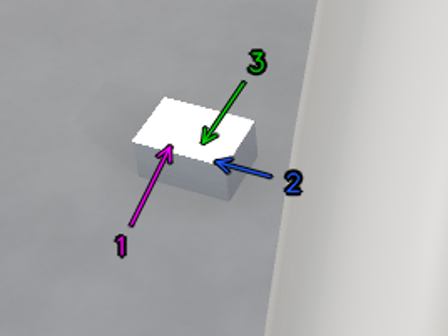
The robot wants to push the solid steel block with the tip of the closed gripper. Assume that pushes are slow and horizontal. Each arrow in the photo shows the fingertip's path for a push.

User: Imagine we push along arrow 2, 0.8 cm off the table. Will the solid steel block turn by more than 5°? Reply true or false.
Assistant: false
